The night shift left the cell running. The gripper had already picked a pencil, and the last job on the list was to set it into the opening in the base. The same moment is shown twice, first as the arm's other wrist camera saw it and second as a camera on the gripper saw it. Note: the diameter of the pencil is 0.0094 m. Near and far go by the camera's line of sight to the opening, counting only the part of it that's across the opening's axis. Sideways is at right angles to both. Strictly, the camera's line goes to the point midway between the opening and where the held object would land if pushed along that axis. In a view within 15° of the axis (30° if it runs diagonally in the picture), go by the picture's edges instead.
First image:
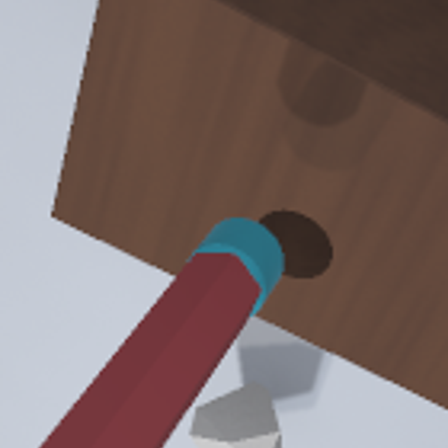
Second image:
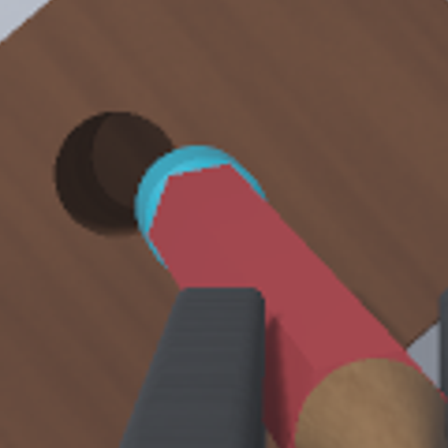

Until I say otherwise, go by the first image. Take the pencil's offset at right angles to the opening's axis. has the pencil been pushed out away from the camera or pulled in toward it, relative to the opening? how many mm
pulled in toward the camera, 6 mm
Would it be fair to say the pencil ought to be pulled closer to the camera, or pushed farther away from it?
pushed
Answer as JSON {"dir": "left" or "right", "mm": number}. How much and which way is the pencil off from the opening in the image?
{"dir": "left", "mm": 4}
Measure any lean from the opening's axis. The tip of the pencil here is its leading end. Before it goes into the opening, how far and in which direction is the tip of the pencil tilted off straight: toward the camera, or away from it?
10° away from the camera
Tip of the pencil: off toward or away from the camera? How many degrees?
Away, 10°
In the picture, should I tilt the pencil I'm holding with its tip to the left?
Yes
